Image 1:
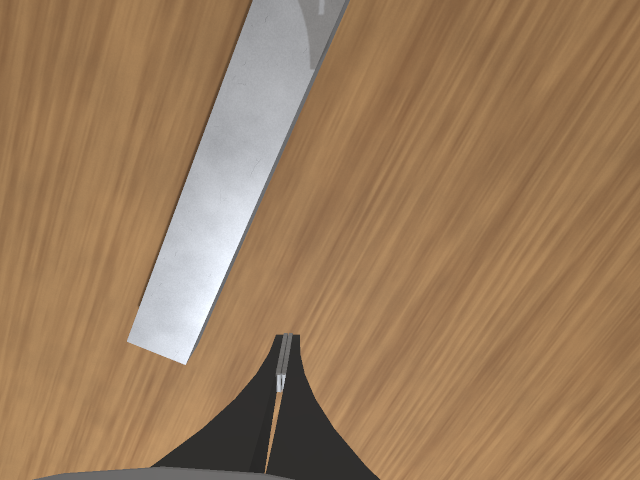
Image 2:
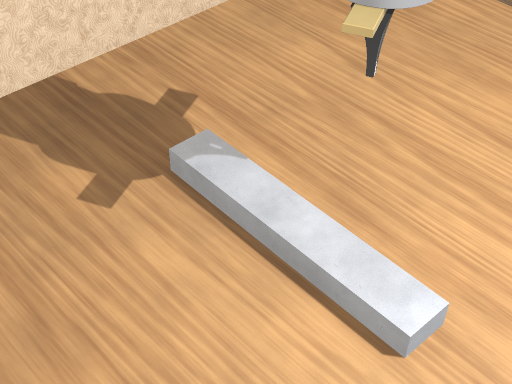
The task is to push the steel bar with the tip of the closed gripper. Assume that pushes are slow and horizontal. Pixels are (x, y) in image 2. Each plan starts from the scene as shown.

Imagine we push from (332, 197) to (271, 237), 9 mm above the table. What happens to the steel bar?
It slides, and turns counterclockwise by about 20° (seen from above).

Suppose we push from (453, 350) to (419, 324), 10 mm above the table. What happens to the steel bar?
It slides along with almost no turn.

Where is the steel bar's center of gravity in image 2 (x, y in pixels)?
(293, 228)

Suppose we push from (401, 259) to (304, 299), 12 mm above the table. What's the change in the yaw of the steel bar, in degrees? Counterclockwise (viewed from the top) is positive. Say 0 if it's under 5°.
-27

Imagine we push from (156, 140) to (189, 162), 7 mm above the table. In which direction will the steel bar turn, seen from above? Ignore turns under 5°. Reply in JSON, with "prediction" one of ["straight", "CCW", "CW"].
{"prediction": "straight"}
